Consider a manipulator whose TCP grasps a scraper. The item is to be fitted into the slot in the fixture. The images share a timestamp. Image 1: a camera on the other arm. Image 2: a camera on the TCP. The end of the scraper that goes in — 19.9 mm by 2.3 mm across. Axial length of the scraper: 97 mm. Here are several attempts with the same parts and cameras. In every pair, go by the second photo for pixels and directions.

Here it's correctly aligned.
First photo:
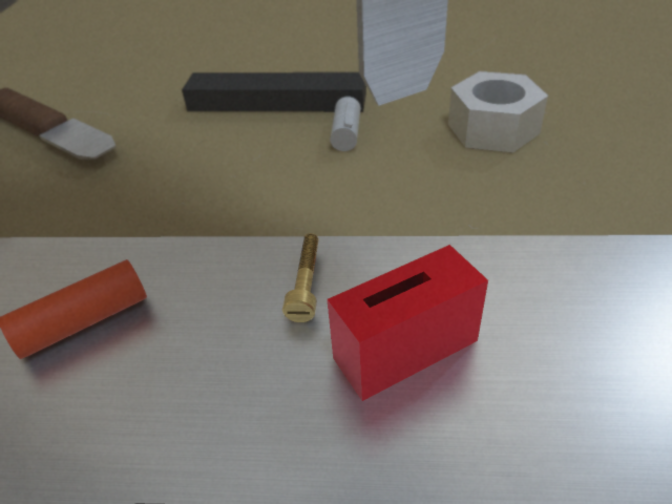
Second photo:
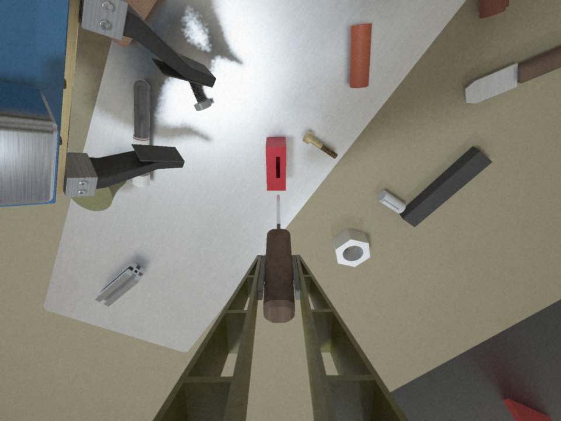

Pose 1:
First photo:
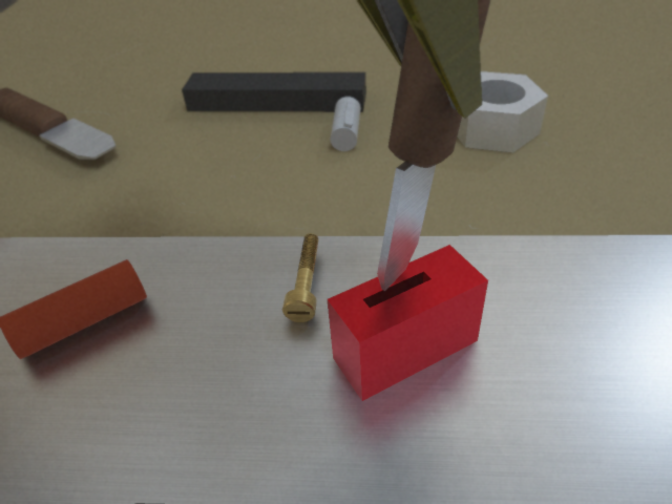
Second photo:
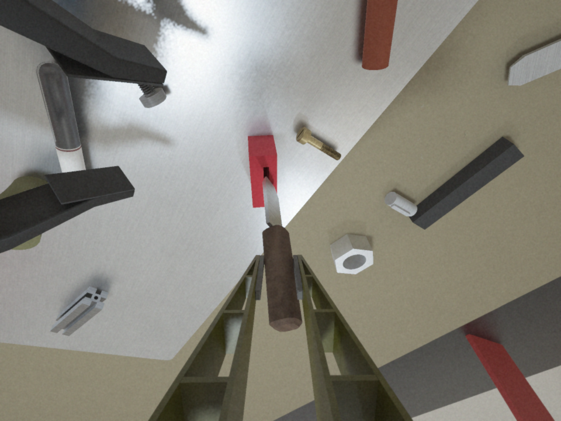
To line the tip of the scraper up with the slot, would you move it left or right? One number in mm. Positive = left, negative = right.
2.0
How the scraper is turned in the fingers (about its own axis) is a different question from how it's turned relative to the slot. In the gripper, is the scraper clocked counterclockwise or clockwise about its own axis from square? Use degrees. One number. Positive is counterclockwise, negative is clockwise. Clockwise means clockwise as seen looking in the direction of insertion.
25.4
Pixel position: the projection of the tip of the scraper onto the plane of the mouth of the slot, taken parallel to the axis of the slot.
(269, 180)
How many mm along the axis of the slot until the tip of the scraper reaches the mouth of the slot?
2.4 mm

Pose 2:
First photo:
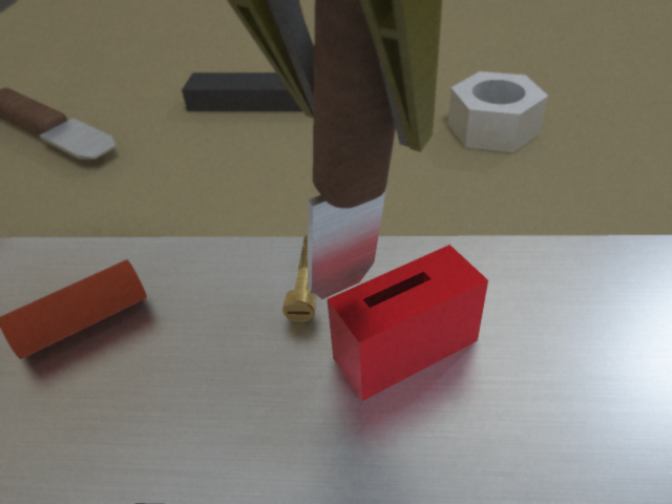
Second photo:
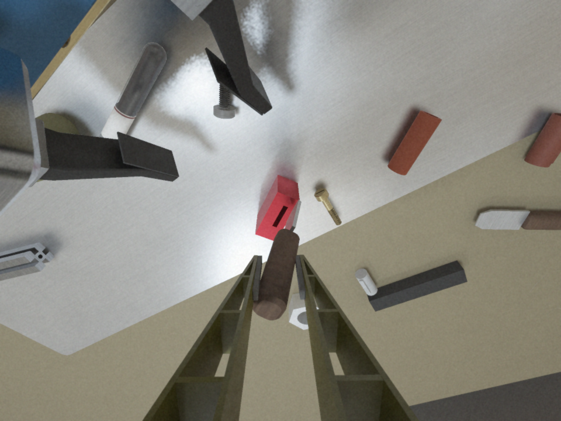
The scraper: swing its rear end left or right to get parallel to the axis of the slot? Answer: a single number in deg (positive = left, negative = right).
-9.8
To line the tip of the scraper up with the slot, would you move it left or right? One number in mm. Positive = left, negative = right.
12.1
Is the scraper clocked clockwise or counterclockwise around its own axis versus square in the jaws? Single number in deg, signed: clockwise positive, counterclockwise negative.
24.7
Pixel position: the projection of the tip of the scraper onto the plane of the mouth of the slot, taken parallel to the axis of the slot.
(295, 203)
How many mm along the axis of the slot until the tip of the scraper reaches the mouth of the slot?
4.3 mm

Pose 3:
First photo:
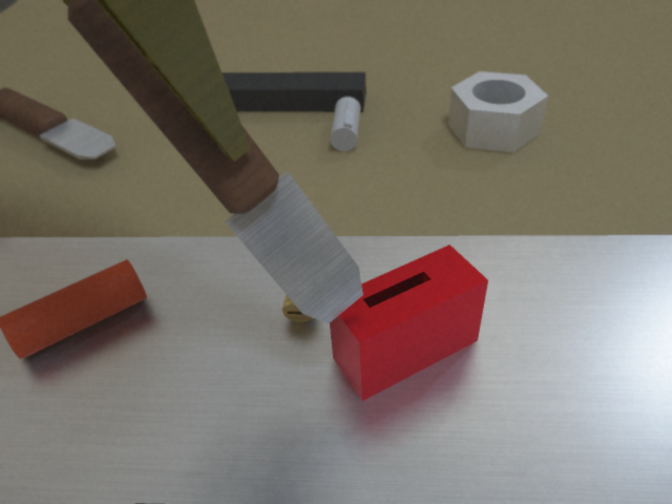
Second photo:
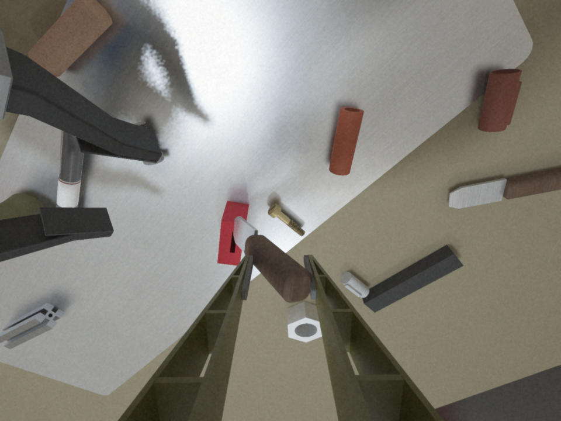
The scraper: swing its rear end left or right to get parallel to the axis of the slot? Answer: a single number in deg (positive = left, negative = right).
20.6
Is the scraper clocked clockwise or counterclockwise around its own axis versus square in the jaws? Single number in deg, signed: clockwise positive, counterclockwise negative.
8.3
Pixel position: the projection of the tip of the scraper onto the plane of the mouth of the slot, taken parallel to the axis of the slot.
(235, 224)
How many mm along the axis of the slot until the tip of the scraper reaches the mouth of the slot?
2.6 mm

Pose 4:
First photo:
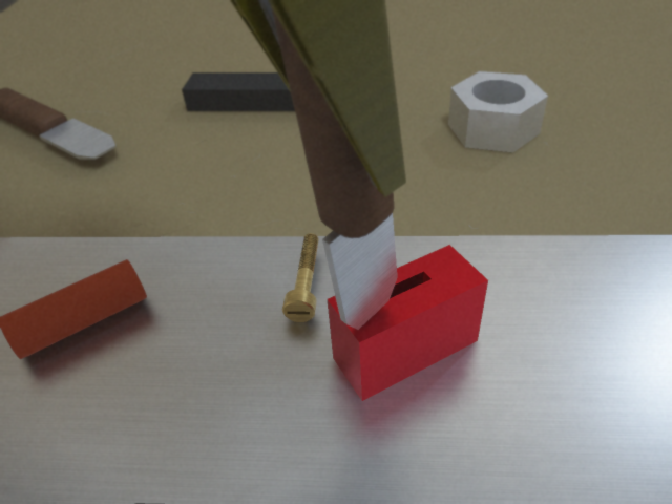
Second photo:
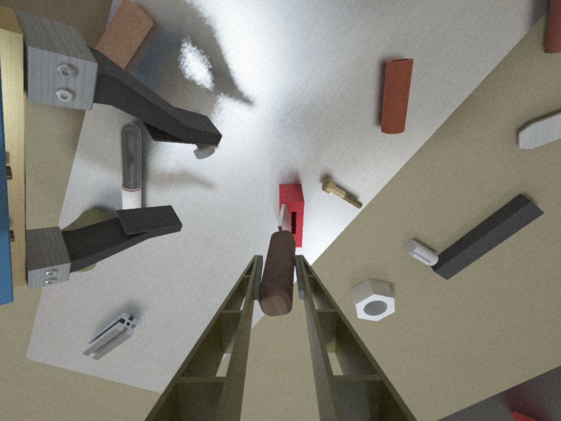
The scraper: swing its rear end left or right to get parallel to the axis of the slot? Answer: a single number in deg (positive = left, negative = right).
-4.6
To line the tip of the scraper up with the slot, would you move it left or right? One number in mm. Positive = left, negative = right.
-4.2
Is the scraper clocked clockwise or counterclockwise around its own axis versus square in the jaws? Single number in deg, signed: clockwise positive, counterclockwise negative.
-14.7
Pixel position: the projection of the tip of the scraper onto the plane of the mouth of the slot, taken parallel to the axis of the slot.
(287, 210)
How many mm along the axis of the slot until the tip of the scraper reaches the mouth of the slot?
1.1 mm
